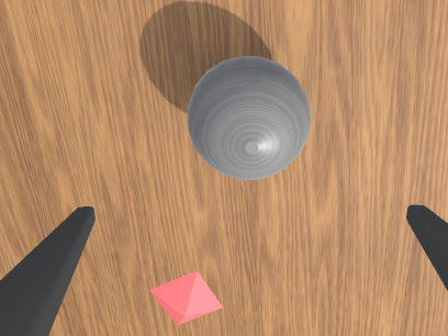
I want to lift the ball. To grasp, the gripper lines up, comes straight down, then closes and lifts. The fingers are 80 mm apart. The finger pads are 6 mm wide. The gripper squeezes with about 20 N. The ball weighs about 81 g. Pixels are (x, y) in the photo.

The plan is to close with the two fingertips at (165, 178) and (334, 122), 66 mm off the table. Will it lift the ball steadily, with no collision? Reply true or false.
false
